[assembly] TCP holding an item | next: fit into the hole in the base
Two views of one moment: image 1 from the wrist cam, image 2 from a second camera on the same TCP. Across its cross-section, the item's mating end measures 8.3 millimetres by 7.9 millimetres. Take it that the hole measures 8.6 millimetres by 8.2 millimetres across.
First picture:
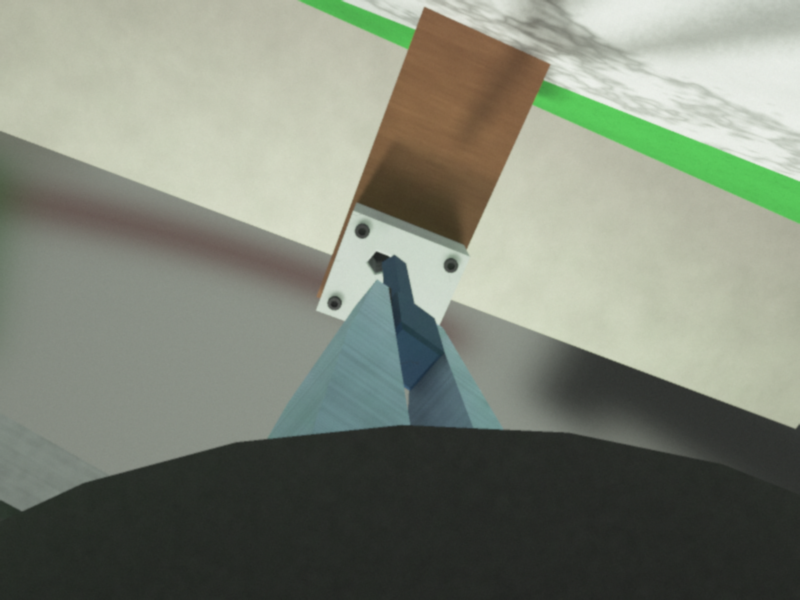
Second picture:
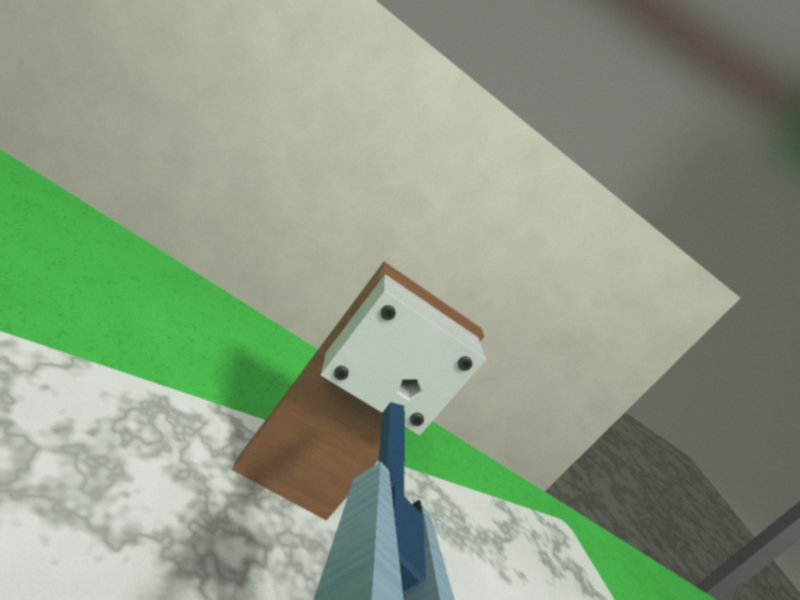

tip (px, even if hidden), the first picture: (393, 266)
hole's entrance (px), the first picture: (379, 262)
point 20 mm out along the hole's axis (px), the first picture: (378, 278)
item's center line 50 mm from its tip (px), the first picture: (401, 322)
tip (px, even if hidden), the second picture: (394, 411)
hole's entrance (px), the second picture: (409, 388)
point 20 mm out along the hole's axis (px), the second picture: (411, 419)
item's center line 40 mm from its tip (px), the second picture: (391, 487)
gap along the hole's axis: 13.3 mm
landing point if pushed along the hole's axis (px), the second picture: (394, 391)
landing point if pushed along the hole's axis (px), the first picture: (393, 256)

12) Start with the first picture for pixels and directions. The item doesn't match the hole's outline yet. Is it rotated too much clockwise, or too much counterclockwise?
It's rotated too much clockwise.

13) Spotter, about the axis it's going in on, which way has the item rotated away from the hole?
Clockwise

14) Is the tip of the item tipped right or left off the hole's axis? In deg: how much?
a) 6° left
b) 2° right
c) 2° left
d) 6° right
c

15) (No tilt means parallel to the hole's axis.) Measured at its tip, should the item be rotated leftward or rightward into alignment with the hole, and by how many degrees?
Rightward, 2°

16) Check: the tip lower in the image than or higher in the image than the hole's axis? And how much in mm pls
higher, 2.4 mm

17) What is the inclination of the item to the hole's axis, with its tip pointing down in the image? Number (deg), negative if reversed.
-1

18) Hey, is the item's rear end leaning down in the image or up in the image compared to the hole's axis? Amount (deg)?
down, 1°
